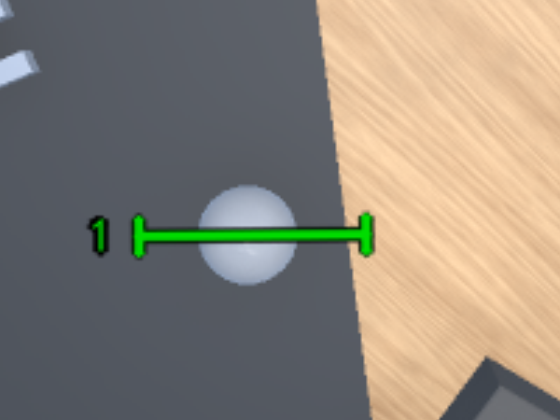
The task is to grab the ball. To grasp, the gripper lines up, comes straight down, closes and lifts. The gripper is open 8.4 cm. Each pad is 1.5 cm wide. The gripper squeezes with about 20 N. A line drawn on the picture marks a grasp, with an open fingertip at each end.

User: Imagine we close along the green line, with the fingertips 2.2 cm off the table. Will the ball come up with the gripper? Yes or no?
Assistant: Yes
